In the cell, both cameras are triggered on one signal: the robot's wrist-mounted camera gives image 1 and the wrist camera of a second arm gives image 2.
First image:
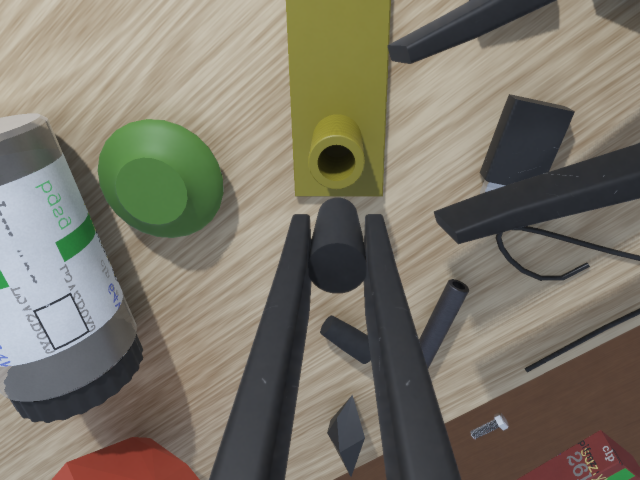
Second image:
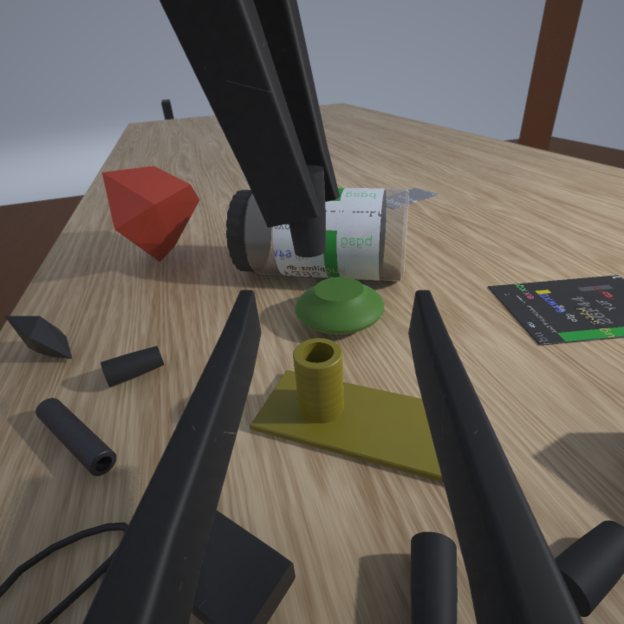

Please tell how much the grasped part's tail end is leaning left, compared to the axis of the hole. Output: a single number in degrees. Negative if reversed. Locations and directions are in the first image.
0
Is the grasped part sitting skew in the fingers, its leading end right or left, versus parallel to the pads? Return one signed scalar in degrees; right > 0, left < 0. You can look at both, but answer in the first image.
0
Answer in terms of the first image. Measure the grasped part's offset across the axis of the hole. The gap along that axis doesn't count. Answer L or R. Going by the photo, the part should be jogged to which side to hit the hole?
L
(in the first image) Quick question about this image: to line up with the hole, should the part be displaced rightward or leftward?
It should be displaced leftward.
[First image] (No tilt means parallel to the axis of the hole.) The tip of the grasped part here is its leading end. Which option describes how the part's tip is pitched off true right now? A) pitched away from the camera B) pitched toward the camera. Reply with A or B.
B
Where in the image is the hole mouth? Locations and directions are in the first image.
[336, 163]
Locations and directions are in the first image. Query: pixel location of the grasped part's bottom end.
[337, 215]
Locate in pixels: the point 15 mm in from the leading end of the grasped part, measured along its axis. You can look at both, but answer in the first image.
[337, 242]
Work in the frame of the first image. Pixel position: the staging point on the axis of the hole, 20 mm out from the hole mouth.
[335, 183]
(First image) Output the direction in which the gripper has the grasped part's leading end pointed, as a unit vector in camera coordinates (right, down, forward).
[0.03, -0.49, 0.87]
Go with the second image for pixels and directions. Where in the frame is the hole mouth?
[317, 352]
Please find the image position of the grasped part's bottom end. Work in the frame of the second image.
[310, 250]
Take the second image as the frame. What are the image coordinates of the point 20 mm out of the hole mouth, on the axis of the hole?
[314, 310]
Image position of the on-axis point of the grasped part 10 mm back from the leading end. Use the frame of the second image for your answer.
[307, 223]
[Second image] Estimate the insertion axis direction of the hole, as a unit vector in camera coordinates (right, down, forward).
[0.05, 0.84, 0.54]
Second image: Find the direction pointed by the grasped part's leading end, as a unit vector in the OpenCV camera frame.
[0.08, 0.84, 0.53]
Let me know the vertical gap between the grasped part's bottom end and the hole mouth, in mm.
45.0
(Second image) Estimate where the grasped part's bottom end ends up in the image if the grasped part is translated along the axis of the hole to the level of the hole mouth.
[317, 353]
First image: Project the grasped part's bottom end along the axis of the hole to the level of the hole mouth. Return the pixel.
[338, 162]
